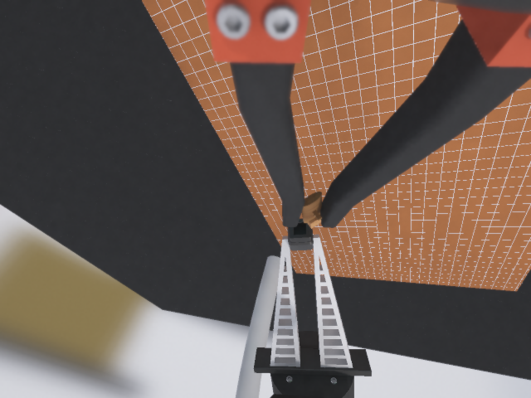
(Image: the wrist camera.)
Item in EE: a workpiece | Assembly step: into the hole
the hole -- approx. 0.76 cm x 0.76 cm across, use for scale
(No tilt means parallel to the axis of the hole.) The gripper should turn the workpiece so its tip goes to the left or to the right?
So the tip goes to the left.
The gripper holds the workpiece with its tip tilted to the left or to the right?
The tip is tilted to the right.
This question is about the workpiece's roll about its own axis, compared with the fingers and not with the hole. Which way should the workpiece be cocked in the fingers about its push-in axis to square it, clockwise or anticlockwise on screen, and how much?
clockwise, 32°
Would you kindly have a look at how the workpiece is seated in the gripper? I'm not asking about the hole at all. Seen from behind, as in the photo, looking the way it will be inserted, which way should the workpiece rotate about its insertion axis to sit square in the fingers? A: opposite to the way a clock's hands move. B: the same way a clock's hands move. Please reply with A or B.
B
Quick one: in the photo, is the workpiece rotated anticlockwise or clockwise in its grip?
It's rotated anticlockwise in its grip.
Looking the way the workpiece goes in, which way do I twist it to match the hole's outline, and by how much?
Clockwise, 31°
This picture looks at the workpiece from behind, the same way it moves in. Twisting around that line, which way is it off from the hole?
Counterclockwise.
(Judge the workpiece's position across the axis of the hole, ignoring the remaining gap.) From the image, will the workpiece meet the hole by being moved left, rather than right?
Yes
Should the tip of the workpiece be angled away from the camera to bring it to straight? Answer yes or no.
no
